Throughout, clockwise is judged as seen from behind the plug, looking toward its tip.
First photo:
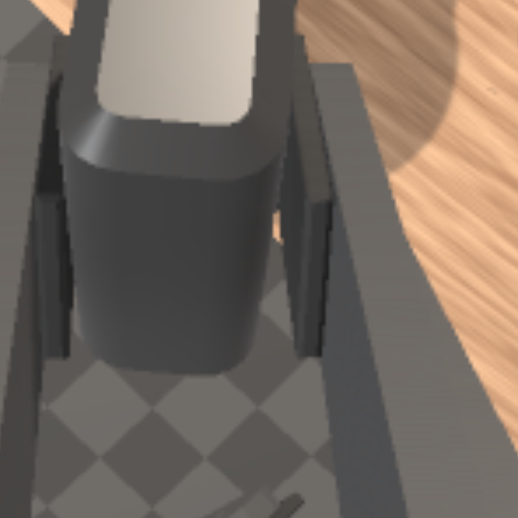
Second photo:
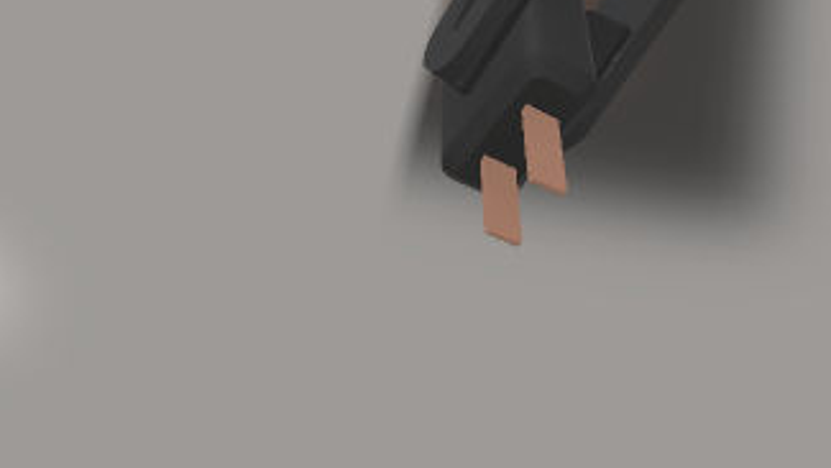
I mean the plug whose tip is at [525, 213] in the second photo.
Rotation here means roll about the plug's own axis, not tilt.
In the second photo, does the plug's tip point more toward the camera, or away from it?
Toward

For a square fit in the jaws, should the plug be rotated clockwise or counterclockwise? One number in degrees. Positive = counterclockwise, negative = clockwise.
6

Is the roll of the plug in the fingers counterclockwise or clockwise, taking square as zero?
Clockwise
